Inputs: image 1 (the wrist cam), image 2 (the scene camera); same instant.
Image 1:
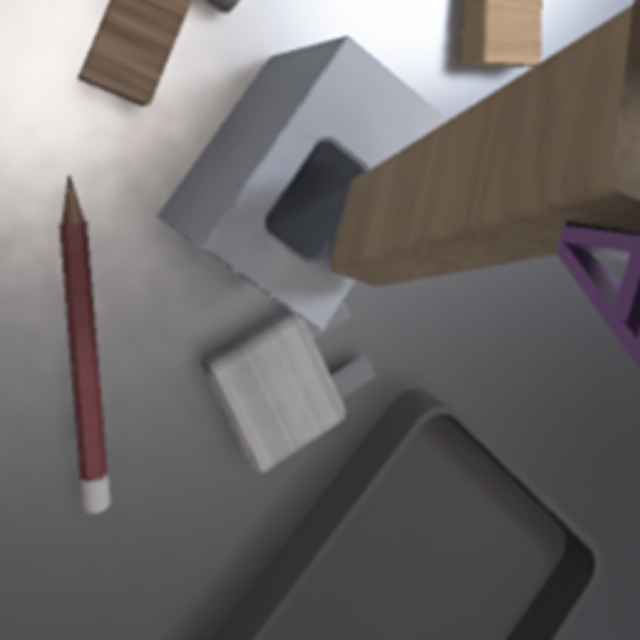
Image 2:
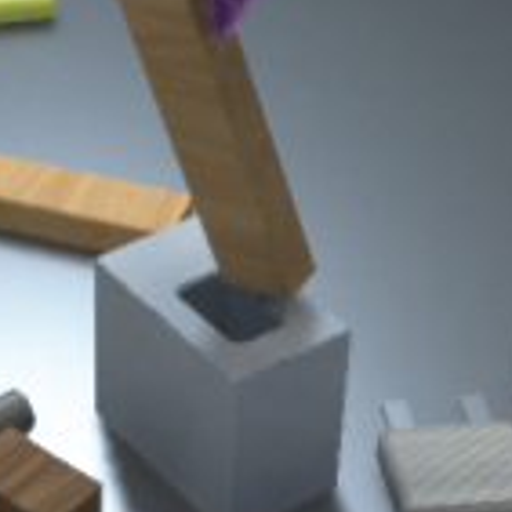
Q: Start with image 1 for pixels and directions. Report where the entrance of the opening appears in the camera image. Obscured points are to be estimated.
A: x=318, y=199
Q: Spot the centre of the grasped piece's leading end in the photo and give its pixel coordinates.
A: x=366, y=232
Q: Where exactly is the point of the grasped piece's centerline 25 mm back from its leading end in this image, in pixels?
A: x=408, y=215
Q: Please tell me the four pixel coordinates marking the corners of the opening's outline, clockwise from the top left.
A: x=323, y=134, x=373, y=174, x=313, y=265, x=261, y=226
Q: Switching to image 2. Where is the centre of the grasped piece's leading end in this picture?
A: x=268, y=274
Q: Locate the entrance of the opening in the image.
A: x=229, y=305
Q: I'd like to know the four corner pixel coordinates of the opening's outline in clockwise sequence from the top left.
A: x=173, y=290, x=223, y=268, x=287, y=320, x=236, y=344
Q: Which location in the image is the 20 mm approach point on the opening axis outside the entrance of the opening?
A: x=232, y=245
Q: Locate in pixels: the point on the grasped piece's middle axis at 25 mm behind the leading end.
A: x=243, y=203
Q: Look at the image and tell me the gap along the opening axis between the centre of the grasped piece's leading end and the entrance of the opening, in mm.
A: 5.1 mm
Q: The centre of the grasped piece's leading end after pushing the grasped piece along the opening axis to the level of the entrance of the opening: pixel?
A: x=267, y=288
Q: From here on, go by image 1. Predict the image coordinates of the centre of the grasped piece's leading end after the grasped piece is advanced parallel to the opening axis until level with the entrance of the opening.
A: x=356, y=229
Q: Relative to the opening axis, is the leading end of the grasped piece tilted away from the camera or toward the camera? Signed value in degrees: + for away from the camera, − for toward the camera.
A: 11
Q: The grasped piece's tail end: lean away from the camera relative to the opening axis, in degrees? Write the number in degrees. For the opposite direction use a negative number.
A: -11
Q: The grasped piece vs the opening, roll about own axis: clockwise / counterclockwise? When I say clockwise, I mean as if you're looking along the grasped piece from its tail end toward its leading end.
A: Counterclockwise
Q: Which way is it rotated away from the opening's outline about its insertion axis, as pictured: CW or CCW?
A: CCW
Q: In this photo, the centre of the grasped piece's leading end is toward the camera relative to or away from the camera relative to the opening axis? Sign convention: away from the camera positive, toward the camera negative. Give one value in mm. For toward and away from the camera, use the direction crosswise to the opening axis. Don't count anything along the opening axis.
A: 11.8
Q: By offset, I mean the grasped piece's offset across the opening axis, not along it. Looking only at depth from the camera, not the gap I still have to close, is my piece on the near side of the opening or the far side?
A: It's on the far side.
